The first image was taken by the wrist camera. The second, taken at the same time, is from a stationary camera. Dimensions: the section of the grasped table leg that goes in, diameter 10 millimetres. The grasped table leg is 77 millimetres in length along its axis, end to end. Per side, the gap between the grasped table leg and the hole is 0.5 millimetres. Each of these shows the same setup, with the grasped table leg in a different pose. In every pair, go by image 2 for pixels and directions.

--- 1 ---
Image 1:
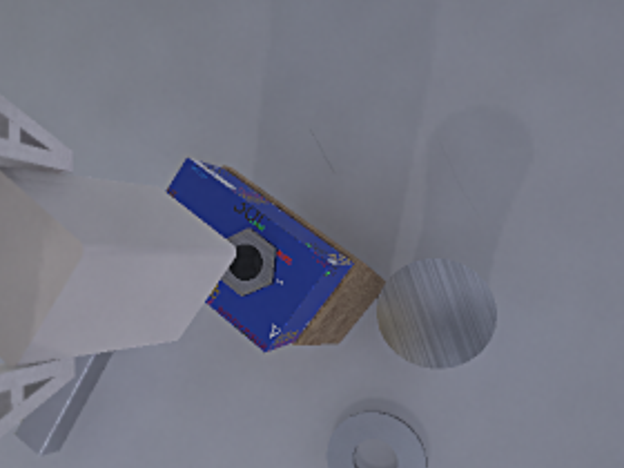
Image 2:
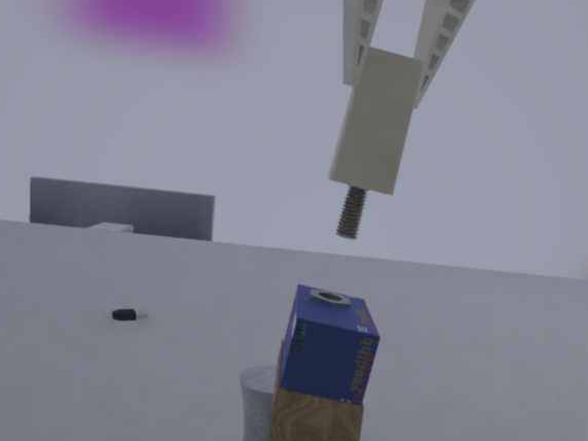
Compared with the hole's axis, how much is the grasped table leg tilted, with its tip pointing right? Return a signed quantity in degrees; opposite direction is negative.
0
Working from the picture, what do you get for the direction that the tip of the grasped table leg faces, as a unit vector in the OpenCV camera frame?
[-0.24, 0.96, 0.16]

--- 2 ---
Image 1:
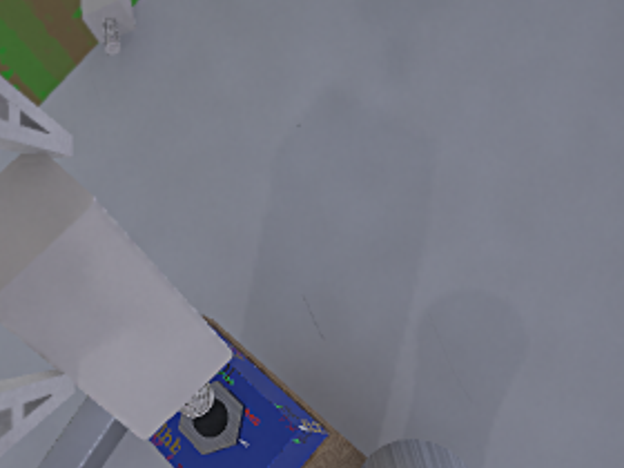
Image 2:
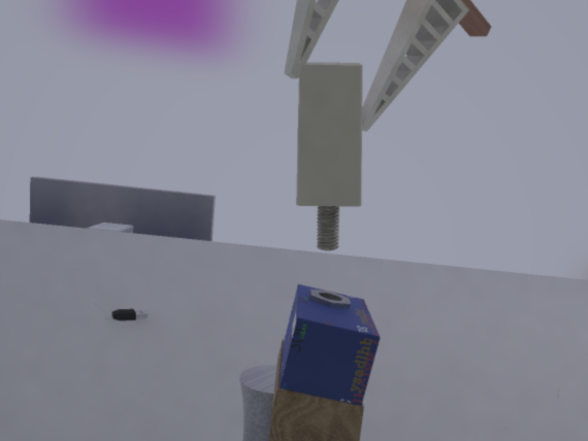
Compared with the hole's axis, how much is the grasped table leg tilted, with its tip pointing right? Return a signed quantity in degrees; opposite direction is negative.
12
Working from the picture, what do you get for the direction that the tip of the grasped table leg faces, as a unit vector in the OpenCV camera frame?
[-0.01, 0.93, 0.36]

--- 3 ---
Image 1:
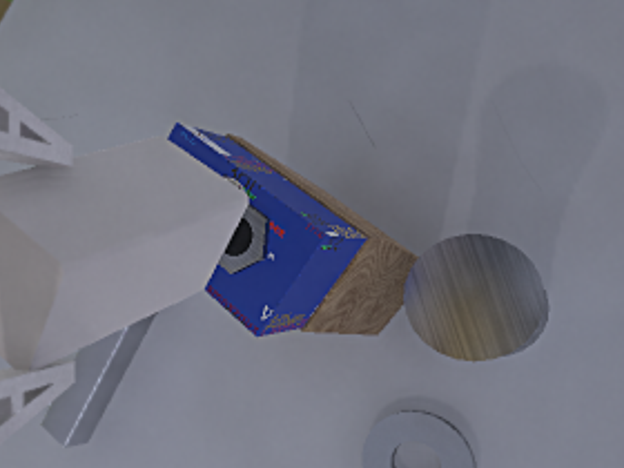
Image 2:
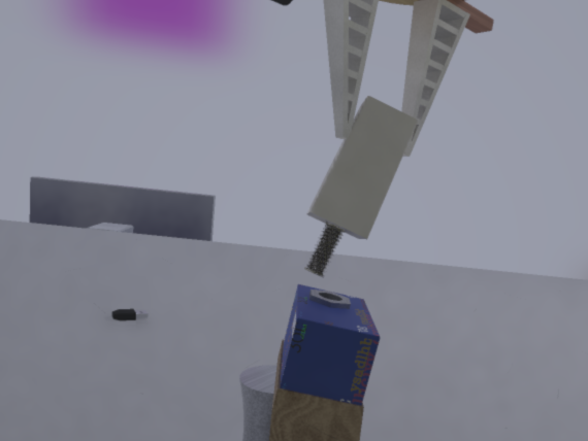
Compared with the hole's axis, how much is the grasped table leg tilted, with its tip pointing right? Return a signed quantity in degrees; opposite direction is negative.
-11
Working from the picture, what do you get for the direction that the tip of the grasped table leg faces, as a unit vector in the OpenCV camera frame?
[-0.42, 0.91, -0.01]

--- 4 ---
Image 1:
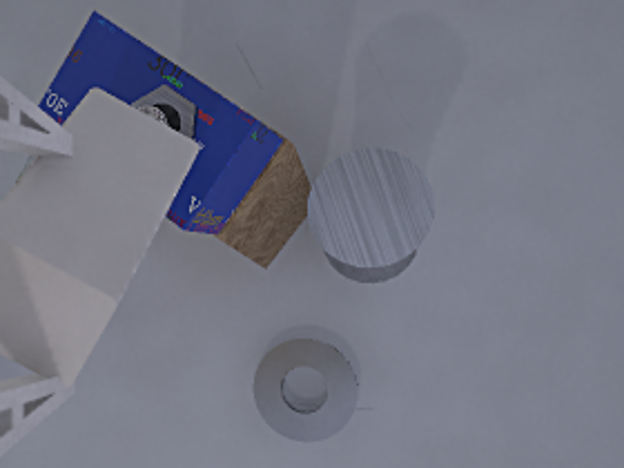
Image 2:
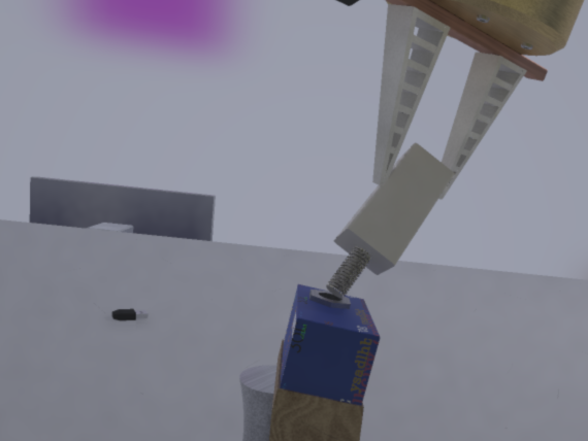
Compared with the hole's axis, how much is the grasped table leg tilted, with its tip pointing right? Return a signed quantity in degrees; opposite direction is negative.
-21
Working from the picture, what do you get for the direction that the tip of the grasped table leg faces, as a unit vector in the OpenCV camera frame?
[-0.57, 0.76, -0.29]

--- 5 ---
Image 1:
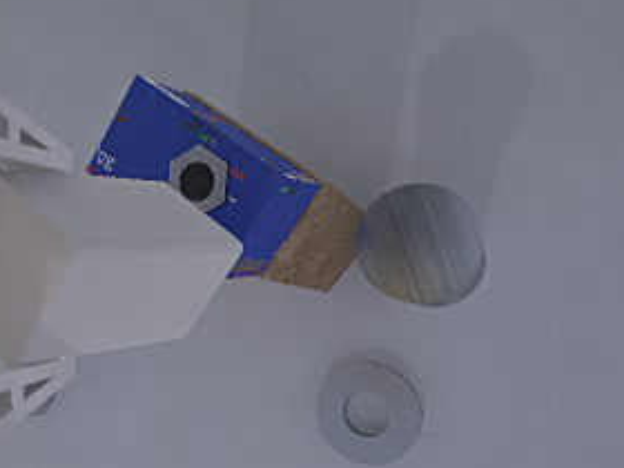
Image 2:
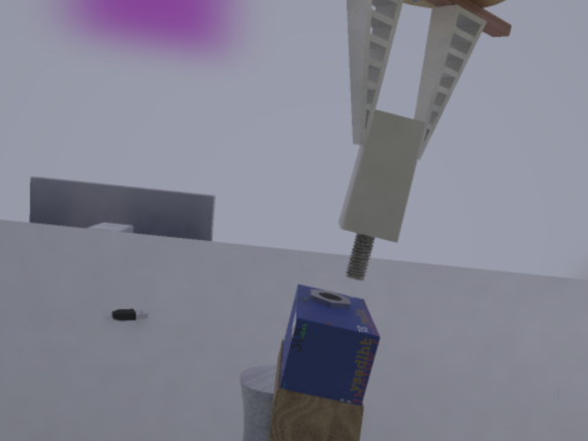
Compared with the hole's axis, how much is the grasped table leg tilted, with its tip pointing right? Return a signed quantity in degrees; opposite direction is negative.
0
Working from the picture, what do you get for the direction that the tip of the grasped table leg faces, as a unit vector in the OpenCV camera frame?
[-0.24, 0.96, 0.16]

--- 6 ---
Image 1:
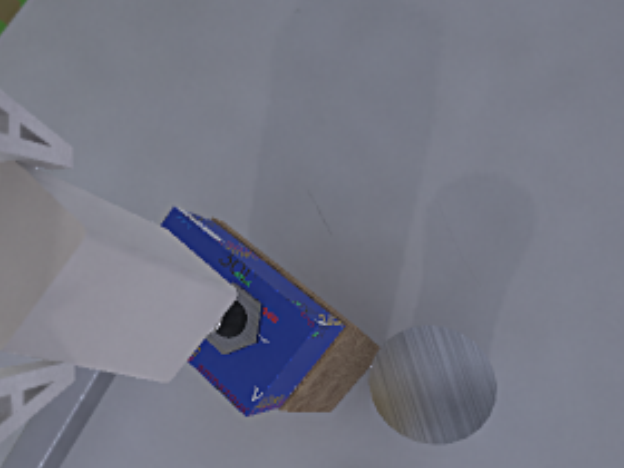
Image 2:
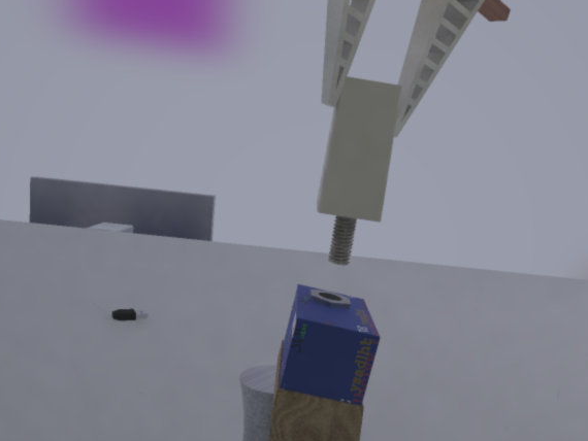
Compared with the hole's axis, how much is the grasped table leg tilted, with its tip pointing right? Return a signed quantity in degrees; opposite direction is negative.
5
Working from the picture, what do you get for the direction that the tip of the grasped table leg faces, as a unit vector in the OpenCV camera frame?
[-0.16, 0.96, 0.24]
